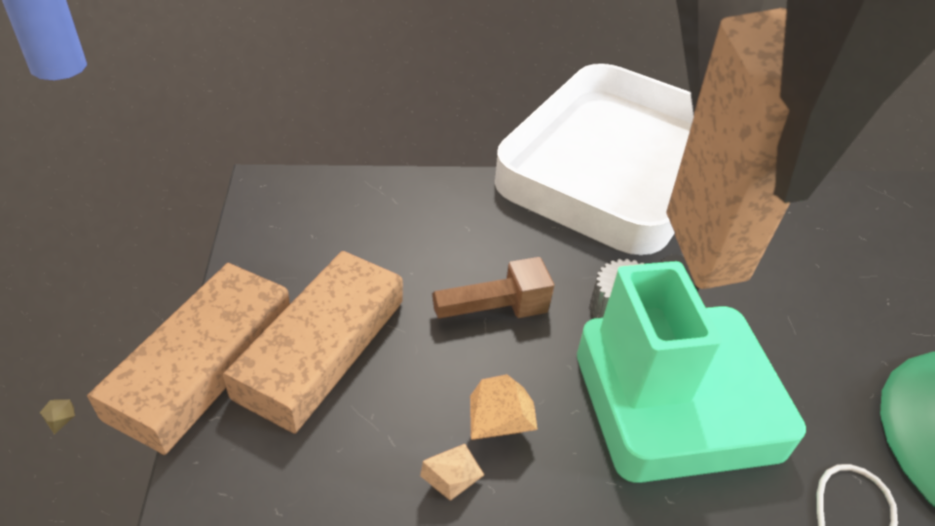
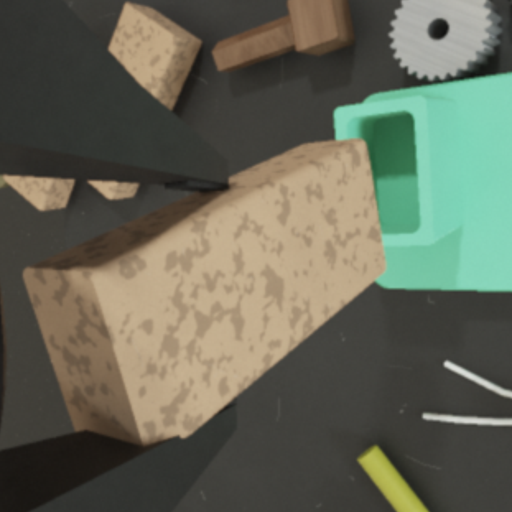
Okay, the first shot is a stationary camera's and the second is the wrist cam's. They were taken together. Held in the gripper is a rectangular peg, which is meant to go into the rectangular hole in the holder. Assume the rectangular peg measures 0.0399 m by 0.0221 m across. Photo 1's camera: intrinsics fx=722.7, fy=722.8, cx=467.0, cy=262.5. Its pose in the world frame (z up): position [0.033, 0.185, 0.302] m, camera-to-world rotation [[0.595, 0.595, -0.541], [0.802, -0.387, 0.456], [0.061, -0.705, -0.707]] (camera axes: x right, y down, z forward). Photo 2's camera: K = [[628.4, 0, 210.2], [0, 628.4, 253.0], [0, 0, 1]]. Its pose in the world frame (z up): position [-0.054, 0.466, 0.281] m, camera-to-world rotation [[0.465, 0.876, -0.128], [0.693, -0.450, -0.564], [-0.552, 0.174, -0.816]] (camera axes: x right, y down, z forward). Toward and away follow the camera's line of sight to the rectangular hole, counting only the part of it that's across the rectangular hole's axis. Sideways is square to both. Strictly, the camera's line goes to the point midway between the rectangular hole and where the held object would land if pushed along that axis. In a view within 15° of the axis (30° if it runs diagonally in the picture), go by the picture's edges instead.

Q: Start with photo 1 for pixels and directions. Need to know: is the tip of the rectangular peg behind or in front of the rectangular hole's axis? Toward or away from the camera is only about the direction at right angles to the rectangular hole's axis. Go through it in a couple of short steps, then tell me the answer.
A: Photo 1: tip at x=707, y=242, rectangular hole at x=667, y=303
Photo 2: tip at x=341, y=209, rectangular hole at x=382, y=175
Let g be the gap along the axis, d the offset away from photo 1's camera, and s the offset to the right in photo 1
s ≈ 5.8 mm
In photo 1 it looks 28.0 mm out along the axis: 0.71 g + 0.7 d - 0.01 s = 28.0
In photo 2 it looks 12.9 mm out along the axis: 0.32 g - 0.66 d - 0.68 s = 12.9
Solving: g = 43.8 mm, d = -4.3 mm
Answer: In front
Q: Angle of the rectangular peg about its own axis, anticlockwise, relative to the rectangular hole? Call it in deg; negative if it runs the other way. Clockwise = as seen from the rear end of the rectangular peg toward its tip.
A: 1
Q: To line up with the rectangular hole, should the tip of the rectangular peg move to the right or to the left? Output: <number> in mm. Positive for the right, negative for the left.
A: -5.8
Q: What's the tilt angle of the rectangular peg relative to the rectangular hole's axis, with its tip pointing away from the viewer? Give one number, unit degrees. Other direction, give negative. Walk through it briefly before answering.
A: If it were straight, the rectangular peg would be seen about 51° from end-on
It's seen about 37° from end-on
Its rear end leans 51 - 37 = 14° toward the viewer, so its tip points away from the viewer
Answer: 14
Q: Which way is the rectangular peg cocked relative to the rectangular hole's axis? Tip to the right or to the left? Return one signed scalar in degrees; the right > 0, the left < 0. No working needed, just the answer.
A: 1
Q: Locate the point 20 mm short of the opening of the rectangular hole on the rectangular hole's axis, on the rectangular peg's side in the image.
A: x=679, y=272
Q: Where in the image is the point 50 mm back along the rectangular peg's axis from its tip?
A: x=739, y=160
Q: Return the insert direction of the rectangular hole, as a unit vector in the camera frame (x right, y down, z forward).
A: [-0.06, 0.70, 0.71]
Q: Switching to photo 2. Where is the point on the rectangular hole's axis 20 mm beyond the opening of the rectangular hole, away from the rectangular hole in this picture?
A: x=362, y=179
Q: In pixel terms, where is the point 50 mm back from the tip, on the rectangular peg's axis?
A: x=235, y=275
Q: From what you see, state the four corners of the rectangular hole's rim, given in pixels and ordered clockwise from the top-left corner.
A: x=345, y=118, x=414, y=109, x=421, y=233, x=354, y=235
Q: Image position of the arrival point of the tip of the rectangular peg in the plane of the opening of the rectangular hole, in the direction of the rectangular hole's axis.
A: x=390, y=194
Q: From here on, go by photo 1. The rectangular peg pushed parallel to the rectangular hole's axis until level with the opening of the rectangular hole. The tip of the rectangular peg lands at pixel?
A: x=677, y=314
